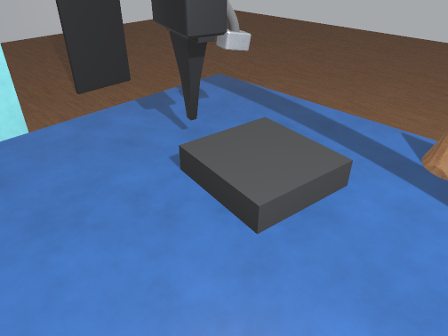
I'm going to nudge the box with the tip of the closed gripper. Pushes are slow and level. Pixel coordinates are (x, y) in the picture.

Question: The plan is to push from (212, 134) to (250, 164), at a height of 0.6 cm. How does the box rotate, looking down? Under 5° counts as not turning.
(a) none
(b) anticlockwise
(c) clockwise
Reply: a
